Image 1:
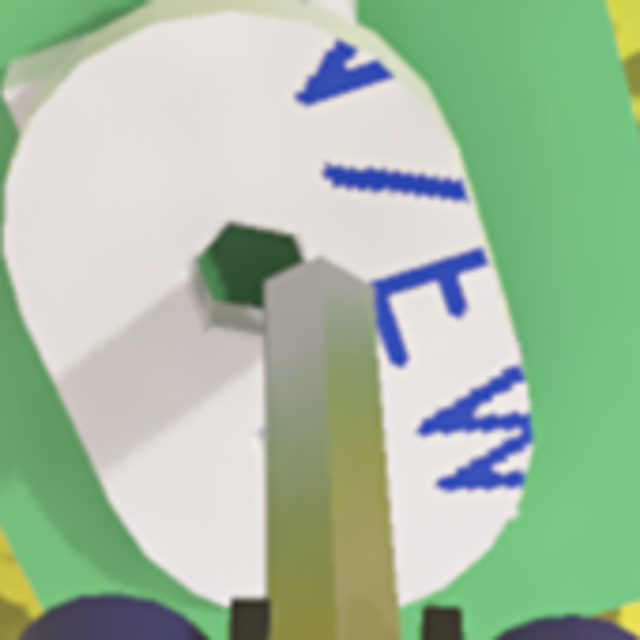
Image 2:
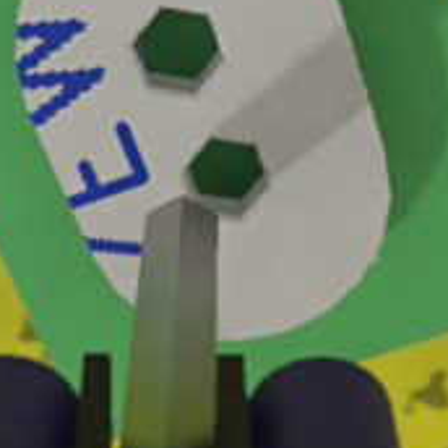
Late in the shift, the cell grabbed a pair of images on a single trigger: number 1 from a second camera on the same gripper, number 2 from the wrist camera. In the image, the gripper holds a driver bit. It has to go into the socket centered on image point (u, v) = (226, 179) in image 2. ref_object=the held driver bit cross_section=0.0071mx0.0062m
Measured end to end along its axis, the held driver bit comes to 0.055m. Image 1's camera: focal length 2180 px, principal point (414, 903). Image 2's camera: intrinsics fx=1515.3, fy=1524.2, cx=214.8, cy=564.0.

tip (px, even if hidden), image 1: (317, 308)
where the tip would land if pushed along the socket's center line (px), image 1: (317, 256)
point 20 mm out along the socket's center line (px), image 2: (230, 284)
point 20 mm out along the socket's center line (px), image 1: (244, 453)
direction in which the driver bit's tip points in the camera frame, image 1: [-0.05, -0.69, 0.72]
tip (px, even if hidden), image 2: (182, 232)
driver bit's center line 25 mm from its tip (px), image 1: (328, 561)
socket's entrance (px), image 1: (251, 283)
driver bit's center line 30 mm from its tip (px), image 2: (170, 405)
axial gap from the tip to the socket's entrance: 6.7 mm
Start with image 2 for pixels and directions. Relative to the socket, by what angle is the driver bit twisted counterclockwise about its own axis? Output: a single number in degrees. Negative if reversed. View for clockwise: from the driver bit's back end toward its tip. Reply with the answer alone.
-22
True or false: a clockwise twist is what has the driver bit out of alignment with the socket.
True
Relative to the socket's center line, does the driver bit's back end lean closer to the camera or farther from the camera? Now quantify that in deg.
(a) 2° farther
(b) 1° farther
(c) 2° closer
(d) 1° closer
c
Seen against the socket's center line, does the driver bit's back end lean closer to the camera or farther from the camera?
closer
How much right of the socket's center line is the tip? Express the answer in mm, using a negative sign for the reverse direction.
-3.9
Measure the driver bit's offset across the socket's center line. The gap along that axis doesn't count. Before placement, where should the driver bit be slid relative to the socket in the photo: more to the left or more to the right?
It should be slid more to the right.
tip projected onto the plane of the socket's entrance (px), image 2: (182, 199)
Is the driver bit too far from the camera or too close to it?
Too far from the camera, by 1.8 mm.
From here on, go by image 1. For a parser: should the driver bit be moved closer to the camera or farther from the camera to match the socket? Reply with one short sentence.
It should be moved farther from the camera.
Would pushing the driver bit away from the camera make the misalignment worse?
No
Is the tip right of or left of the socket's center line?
right
